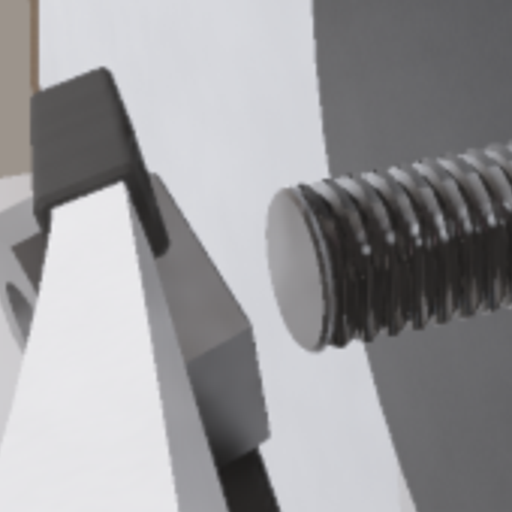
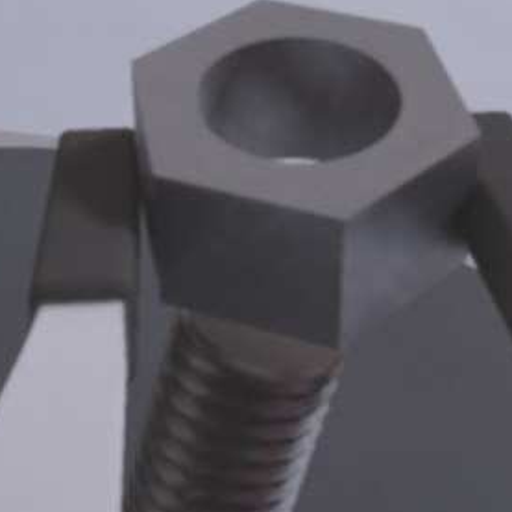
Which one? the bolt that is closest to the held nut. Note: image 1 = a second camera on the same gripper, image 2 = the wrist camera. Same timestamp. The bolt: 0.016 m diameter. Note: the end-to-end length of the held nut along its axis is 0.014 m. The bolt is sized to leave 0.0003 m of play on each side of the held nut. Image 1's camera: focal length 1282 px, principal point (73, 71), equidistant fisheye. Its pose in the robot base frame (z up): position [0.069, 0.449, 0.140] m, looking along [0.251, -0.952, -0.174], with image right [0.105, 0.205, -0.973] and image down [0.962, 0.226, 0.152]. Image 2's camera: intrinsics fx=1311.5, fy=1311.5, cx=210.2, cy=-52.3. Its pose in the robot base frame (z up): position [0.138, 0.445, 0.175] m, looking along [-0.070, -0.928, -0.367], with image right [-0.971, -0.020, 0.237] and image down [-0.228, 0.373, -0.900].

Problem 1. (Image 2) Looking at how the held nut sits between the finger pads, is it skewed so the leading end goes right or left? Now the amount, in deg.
0°

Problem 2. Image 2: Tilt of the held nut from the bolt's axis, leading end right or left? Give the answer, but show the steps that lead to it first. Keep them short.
Leading end at (295, 221)
10 mm back along its center line: (297, 130)
If it were straight, that would be at (327, 123)
The difference has a component of 25.4 px left
At about 12.15 px/mm, that's 25.4 / 12.15 = 2.1 mm
Its tail end leans asin(2.1 / 10) = 12° that way, so its leading end points right
Answer: Right

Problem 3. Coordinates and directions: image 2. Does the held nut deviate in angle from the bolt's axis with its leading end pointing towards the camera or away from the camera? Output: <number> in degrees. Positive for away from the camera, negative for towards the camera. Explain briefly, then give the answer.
If it were straight, the held nut would be seen about 58° from end-on
It's seen about 47° from end-on
Its tail end leans 58 - 47 = 11° towards the camera, so its leading end points away from the camera
Answer: 11

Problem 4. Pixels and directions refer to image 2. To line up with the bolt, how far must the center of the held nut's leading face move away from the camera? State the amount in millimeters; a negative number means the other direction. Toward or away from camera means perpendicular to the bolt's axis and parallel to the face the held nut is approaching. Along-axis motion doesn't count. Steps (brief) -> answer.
Image 2: leading end at (295, 221), bolt at (265, 314)
Image 1: leading end at (185, 295), bolt at (293, 272)
Let g be the gap along the axis, d the offset away from image 2's camera, and s the offset to the right in image 2
s ≈ 0.1 mm
In image 2 it looks 8.2 mm out along the axis: 0.81 g + 0.59 d = 8.2
In image 1 it looks 0.1 mm across the axis (down is positive): -0.61 d - 0.79 s = 0.1
Solving: g = 10.3 mm, d = -0.3 mm
Answer: 0.3

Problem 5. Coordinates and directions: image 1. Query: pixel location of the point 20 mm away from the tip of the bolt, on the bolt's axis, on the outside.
(79, 314)

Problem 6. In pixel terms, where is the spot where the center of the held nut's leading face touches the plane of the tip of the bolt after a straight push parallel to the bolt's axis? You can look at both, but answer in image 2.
(265, 317)

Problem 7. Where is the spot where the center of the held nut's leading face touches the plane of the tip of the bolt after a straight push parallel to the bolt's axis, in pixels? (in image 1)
(294, 273)
